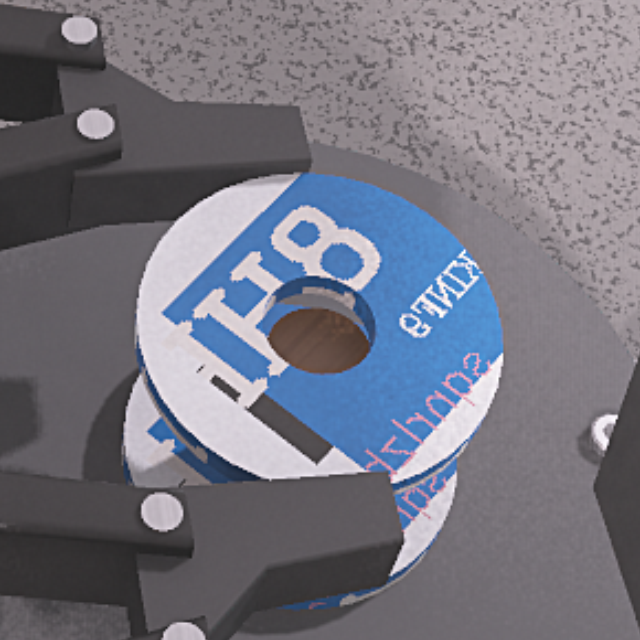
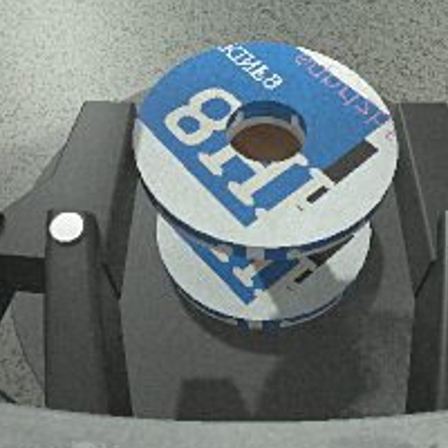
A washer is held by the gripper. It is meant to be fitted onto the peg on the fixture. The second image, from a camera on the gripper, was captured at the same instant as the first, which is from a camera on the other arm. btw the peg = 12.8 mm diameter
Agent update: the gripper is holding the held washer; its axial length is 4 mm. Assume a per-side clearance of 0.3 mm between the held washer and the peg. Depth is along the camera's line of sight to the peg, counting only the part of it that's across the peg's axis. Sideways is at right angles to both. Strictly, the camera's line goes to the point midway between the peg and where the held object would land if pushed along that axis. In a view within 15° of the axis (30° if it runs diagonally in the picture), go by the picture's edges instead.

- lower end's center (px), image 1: (313, 341)
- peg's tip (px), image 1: (319, 352)
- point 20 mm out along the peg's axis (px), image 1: (348, 259)
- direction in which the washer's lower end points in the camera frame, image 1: [0.00, 0.55, 0.84]
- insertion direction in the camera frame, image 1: [-0.02, 0.58, 0.81]
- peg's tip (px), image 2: (265, 150)
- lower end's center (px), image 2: (265, 146)
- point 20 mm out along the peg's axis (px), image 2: (267, 63)
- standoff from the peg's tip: 2 mm
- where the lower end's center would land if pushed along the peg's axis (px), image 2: (265, 155)
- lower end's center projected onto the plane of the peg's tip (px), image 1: (310, 352)
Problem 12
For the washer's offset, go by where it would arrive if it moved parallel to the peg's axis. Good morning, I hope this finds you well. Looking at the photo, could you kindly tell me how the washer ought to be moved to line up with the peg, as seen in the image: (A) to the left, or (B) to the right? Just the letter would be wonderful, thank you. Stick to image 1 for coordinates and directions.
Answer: B
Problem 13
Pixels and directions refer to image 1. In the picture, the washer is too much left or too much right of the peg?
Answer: Too much left
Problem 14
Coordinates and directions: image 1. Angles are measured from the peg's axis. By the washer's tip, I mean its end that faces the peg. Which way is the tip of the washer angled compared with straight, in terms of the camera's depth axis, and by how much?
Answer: Away from the camera, 3°
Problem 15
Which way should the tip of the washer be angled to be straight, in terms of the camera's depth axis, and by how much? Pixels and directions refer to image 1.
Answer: Toward the camera, 3°
